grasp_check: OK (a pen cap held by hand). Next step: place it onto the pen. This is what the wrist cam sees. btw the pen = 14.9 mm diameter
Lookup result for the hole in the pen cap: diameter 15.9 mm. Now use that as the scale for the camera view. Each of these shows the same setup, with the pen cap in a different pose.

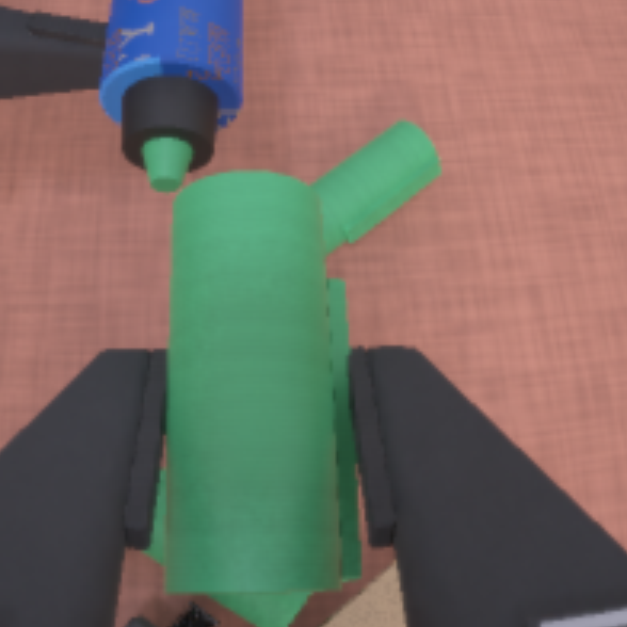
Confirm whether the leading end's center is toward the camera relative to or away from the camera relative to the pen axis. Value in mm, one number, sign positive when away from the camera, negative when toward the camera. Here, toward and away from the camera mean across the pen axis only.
-7.7
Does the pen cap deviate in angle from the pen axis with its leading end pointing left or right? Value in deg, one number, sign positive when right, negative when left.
-1
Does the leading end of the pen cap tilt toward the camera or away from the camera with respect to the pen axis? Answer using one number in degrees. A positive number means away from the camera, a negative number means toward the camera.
0
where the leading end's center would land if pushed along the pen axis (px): [247, 159]

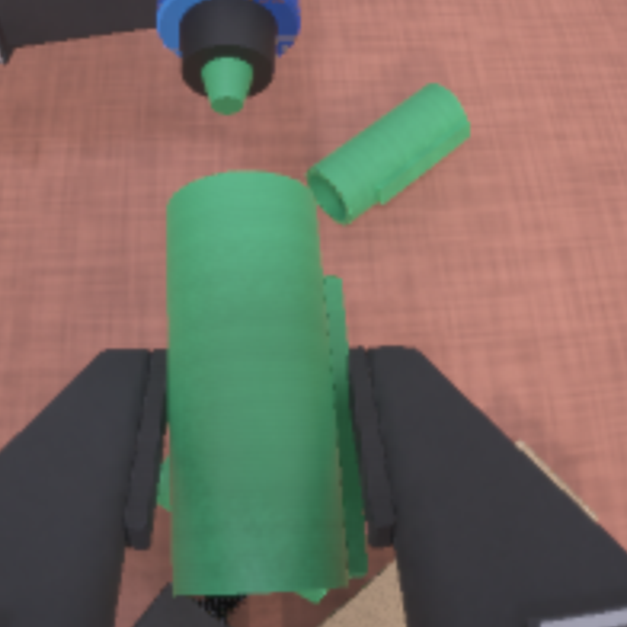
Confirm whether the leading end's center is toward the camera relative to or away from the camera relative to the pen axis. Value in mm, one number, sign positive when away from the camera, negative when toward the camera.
-0.1
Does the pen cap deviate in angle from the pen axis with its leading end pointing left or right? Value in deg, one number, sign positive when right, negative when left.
-3
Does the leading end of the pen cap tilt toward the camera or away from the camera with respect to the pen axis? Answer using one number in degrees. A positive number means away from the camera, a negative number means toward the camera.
-1
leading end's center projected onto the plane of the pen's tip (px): [241, 105]

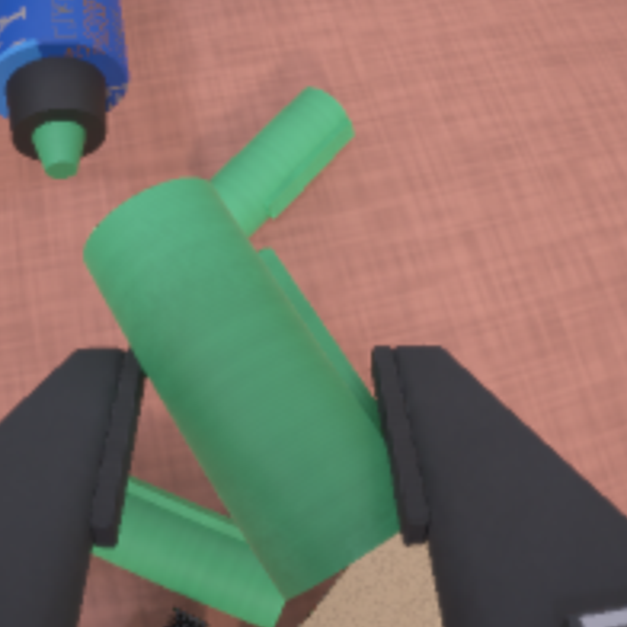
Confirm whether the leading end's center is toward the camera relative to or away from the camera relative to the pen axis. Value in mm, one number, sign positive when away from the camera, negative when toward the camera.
-1.4
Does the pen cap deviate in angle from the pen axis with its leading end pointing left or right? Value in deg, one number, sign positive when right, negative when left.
-21
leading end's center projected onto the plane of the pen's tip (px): [139, 156]

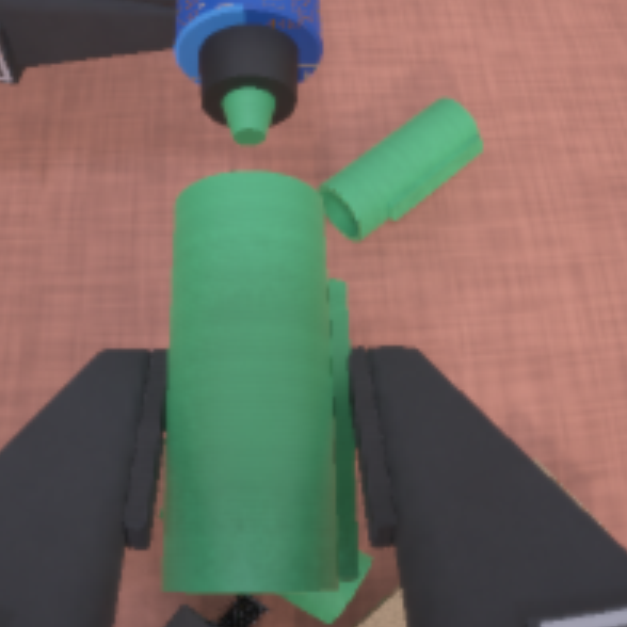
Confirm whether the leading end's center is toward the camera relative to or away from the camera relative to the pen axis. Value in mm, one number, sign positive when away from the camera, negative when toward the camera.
0.0
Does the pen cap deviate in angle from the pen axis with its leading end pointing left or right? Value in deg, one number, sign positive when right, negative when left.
0
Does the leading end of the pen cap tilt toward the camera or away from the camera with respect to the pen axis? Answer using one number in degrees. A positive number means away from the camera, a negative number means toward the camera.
0
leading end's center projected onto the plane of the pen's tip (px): [249, 137]

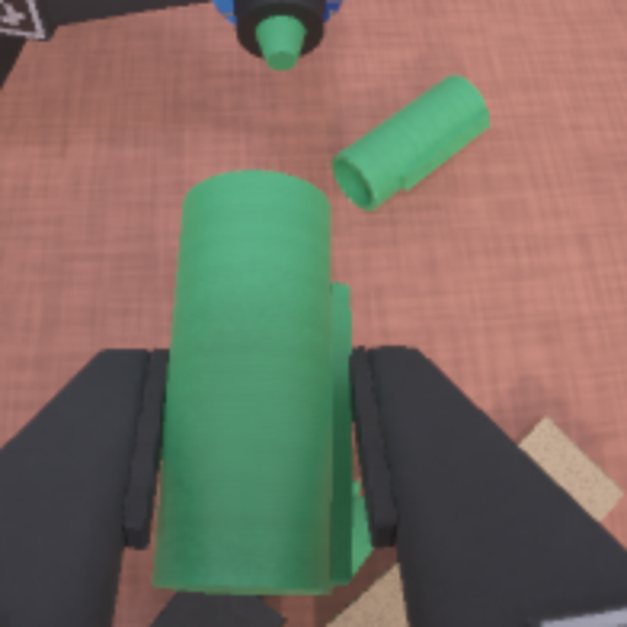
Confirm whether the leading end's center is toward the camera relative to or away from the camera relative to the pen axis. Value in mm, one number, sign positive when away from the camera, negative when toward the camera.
0.5
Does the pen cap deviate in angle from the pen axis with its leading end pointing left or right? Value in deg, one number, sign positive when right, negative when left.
2
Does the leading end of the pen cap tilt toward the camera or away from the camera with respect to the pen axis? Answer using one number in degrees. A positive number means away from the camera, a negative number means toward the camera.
0
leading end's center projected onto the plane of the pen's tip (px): [255, 64]

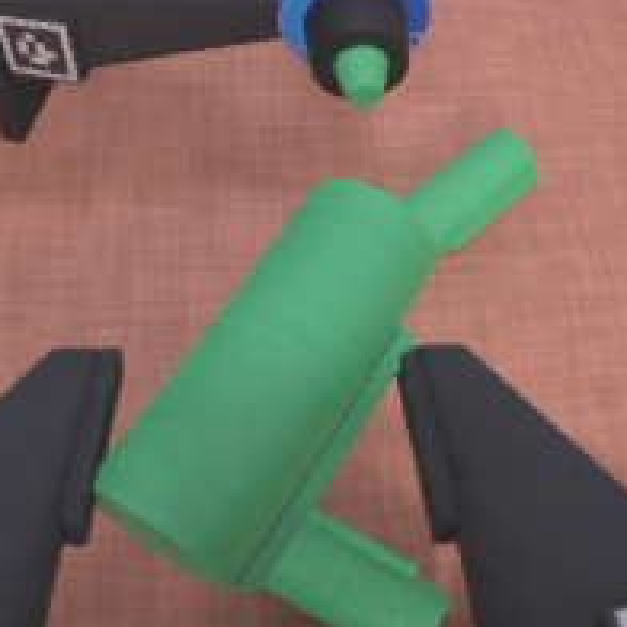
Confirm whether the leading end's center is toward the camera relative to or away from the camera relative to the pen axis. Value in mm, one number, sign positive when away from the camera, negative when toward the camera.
11.8
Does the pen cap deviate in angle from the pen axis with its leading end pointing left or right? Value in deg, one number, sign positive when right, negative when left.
32
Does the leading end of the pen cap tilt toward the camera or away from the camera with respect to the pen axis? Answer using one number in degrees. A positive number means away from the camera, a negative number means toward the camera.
8
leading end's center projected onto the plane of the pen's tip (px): [362, 153]

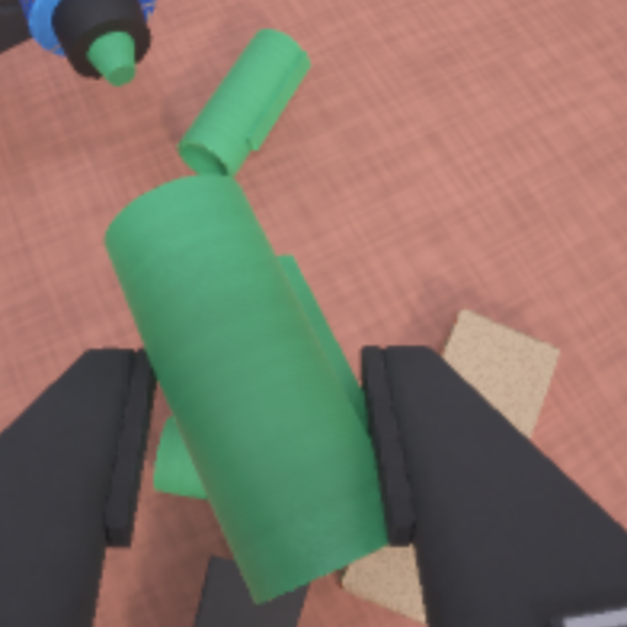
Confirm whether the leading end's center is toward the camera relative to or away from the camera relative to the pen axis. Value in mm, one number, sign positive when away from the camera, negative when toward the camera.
-3.5
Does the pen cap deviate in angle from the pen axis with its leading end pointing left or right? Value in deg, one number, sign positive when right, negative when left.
0
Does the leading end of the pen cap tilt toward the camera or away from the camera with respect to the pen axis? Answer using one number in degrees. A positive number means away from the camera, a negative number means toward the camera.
0
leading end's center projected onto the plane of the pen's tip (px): [109, 65]

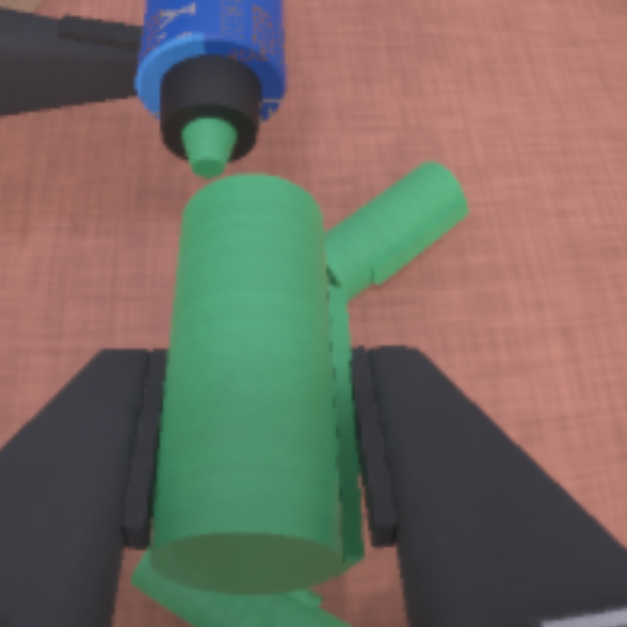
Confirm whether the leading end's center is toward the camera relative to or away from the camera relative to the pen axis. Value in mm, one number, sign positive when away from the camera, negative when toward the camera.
6.4
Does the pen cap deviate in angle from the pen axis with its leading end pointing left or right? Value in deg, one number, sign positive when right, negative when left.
1
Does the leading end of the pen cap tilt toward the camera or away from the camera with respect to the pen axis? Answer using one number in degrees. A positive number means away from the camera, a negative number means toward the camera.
11
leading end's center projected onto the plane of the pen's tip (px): [252, 196]
